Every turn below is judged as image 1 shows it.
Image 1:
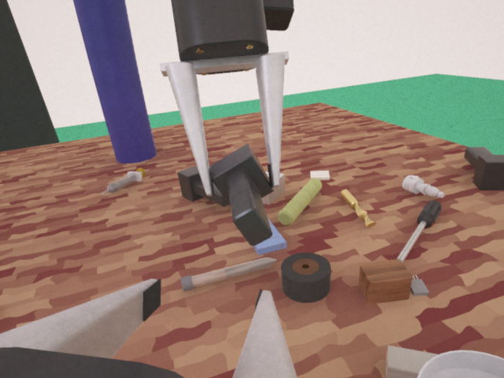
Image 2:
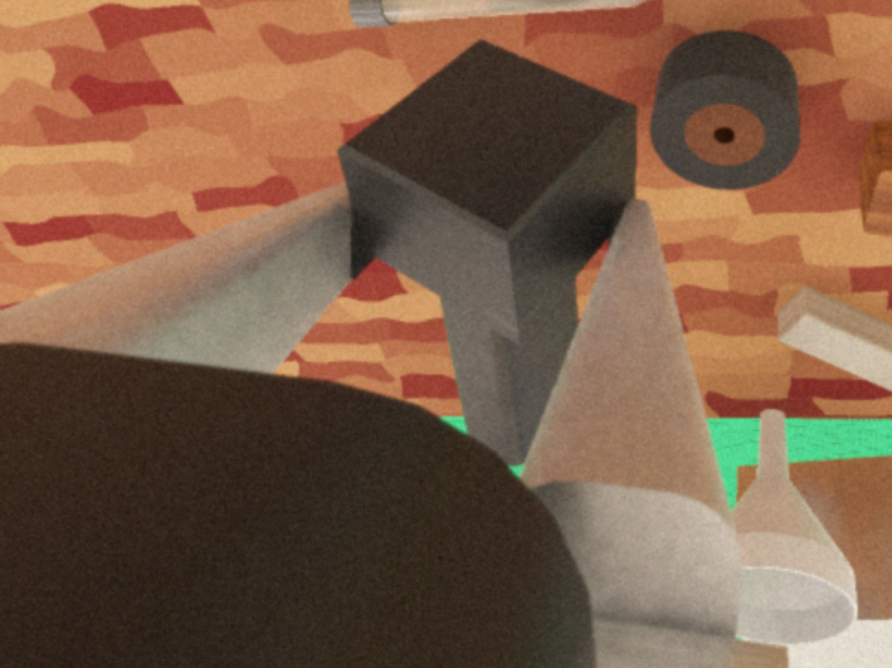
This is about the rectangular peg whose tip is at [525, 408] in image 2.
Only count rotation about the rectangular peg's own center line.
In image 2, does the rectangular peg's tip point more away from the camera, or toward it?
away
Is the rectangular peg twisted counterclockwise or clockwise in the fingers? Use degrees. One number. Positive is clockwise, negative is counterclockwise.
-25
